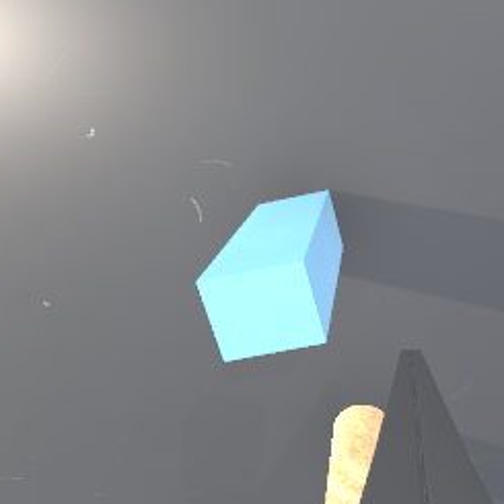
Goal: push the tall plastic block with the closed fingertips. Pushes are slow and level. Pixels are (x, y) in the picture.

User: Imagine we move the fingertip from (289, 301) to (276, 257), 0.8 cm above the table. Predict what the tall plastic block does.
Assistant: It slides, and turns clockwise by about 20° (seen from above).
